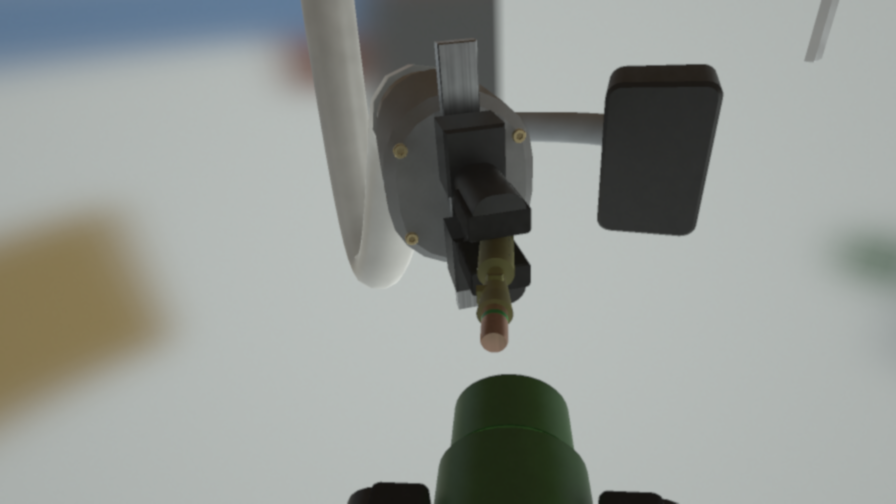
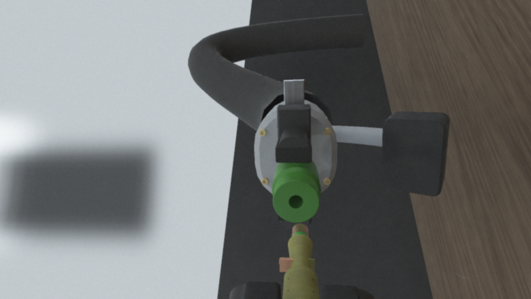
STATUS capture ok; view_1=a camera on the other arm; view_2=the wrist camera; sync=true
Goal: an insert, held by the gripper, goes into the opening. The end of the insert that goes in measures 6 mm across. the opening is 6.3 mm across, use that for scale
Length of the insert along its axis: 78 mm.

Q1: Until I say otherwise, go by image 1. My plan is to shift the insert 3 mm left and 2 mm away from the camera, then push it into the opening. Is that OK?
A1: Not yet. That move goes the wrong way. Move the insert 3 mm right and 2 mm away from the camera. Then slide it straight in.
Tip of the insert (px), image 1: (494, 343)
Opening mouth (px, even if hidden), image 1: (510, 413)
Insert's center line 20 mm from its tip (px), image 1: (495, 288)
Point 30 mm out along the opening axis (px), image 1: (509, 310)
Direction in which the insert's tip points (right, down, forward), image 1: [-0.09, 0.50, -0.86]
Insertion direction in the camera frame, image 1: [-0.09, 0.50, -0.86]
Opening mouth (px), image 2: (296, 202)
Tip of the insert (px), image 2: (300, 229)
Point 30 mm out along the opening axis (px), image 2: (295, 242)
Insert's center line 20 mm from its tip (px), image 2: (300, 264)
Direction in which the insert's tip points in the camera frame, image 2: [0.10, -0.25, 0.96]
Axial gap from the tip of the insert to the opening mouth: 17 mm
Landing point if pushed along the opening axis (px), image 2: (300, 209)
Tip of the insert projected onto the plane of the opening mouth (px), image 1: (492, 406)

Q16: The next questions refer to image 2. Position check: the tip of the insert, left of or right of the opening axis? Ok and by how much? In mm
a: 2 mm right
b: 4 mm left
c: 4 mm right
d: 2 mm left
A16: a
